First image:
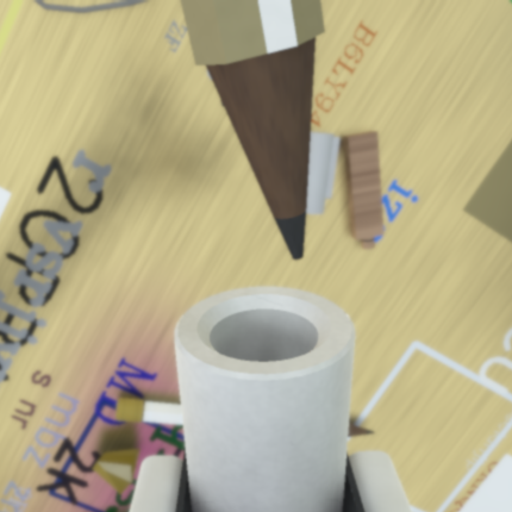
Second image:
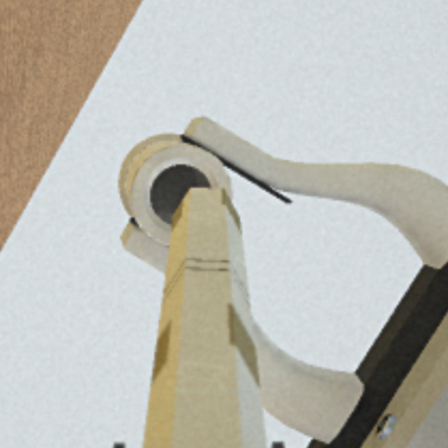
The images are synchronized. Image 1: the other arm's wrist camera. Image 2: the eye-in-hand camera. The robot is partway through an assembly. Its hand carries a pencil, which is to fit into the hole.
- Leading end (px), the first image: [298, 257]
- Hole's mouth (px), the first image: [263, 324]
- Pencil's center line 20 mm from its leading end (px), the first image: [255, 27]
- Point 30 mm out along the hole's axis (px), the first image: [258, 0]
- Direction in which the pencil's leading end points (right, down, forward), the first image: [0.23, 0.85, 0.47]
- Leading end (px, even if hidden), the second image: [206, 190]
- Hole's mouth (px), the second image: [181, 196]
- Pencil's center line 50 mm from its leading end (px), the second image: [206, 275]
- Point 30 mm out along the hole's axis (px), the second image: [196, 210]
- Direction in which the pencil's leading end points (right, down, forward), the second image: [0.07, -0.25, 0.97]
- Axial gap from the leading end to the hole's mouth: 8.6 mm
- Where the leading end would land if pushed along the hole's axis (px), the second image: [202, 187]
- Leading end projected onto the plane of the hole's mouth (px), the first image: [296, 335]

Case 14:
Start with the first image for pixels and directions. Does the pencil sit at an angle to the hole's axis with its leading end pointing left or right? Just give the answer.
Right

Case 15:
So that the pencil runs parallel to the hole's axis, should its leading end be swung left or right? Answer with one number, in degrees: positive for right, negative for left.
-10

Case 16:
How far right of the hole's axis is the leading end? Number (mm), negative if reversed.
3.4

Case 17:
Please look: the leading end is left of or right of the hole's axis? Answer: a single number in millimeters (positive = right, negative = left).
3.4

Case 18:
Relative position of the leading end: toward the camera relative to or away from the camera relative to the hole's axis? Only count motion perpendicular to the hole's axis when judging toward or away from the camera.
Toward
